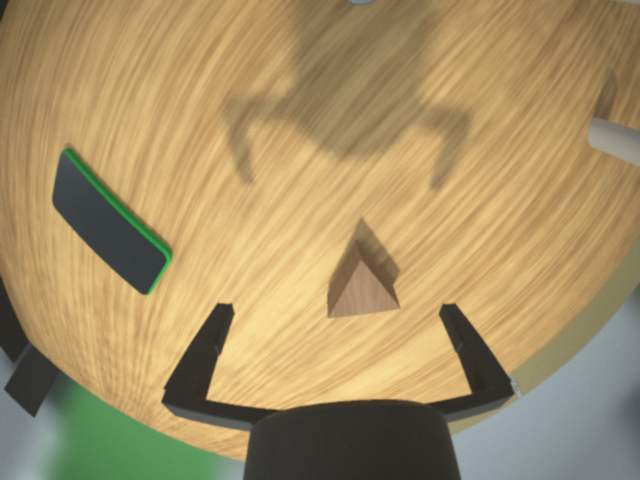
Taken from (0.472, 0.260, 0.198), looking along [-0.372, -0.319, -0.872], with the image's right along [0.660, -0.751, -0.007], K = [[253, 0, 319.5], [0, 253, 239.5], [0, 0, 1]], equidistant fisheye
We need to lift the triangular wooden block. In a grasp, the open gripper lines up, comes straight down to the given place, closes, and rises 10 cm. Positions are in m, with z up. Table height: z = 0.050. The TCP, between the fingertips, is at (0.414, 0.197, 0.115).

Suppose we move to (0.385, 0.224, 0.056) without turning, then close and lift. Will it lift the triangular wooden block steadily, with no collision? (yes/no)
no
